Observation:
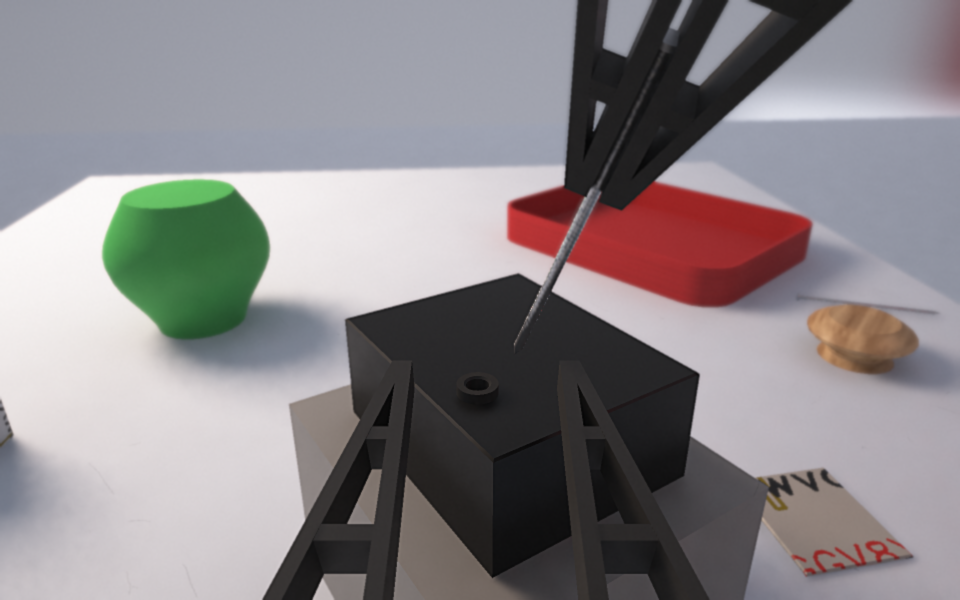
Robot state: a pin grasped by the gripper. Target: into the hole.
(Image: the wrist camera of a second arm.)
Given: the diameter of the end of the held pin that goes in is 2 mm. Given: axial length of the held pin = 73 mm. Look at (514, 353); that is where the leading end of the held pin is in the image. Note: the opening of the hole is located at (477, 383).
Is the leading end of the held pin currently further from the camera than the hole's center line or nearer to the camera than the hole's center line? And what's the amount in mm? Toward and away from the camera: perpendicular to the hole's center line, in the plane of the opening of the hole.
1.4 mm nearer
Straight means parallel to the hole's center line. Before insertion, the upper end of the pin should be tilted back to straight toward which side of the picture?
Left
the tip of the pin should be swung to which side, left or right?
right
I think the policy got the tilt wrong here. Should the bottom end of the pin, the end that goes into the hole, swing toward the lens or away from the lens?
toward
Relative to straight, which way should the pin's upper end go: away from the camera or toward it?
Its upper end should go away from the camera.
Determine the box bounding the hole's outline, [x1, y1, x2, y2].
[465, 377, 489, 389]
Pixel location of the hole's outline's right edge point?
(489, 383)
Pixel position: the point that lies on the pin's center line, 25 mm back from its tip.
(552, 277)
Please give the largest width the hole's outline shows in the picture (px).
23
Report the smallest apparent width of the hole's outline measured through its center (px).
12
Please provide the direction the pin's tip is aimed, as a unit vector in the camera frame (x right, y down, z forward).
[-0.23, 0.60, 0.76]
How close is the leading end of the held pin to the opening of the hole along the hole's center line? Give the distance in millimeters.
8.1 mm
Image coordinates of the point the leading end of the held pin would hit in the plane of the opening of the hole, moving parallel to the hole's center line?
(513, 387)
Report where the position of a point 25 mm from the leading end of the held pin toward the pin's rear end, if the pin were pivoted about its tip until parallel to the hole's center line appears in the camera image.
(517, 238)
